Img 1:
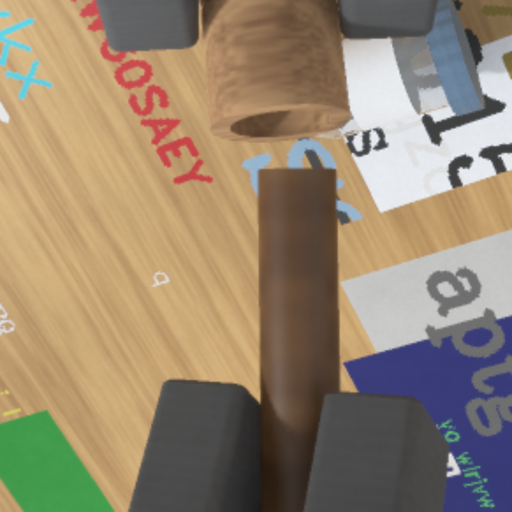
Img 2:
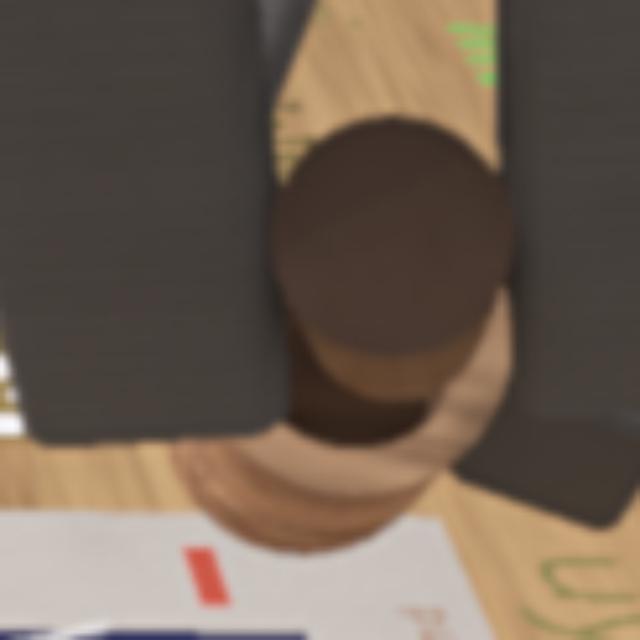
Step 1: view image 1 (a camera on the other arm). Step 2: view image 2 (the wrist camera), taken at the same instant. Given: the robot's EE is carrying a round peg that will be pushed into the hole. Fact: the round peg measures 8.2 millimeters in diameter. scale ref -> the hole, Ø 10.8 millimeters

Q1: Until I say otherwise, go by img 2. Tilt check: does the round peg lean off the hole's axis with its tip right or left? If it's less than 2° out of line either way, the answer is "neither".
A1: right
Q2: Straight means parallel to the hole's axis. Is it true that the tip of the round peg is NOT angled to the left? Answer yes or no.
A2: yes
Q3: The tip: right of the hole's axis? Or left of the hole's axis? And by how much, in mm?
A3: 1.4 mm right
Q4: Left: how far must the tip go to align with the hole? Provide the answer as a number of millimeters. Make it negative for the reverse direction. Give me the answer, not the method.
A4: +1.4
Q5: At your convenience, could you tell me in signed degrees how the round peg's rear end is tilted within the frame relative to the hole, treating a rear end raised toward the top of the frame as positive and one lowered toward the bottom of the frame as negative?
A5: -7.9°
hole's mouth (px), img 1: x=280, y=124
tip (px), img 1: x=296, y=169
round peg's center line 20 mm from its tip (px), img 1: x=299, y=366
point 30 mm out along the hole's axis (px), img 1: x=309, y=419
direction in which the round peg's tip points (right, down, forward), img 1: [-0.01, -0.99, 0.11]
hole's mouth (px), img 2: x=352, y=336
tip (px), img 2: x=396, y=311
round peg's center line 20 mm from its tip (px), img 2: x=394, y=275
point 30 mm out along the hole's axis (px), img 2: x=448, y=178
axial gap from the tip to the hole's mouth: 5.1 mm
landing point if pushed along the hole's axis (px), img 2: x=381, y=333
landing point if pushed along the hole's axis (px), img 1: x=292, y=121
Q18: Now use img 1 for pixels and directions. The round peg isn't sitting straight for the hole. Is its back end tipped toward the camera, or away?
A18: Away
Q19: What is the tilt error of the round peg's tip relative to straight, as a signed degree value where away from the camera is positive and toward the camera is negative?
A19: -10.0°
